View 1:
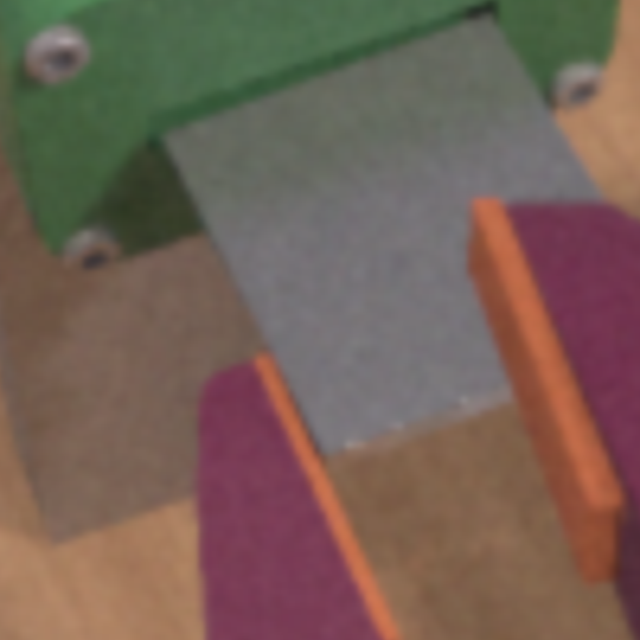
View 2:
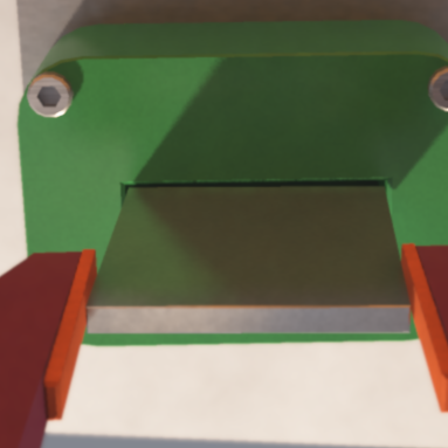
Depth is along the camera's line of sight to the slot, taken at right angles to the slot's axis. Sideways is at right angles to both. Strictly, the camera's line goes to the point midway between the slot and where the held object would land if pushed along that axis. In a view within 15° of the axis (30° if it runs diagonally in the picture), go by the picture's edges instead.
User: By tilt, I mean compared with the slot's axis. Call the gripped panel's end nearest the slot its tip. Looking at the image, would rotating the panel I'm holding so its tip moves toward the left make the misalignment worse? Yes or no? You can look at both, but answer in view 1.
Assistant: Yes
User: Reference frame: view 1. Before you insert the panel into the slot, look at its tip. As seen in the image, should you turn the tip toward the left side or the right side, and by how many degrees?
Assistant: The right side, 2 degrees
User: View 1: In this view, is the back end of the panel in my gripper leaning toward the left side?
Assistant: No
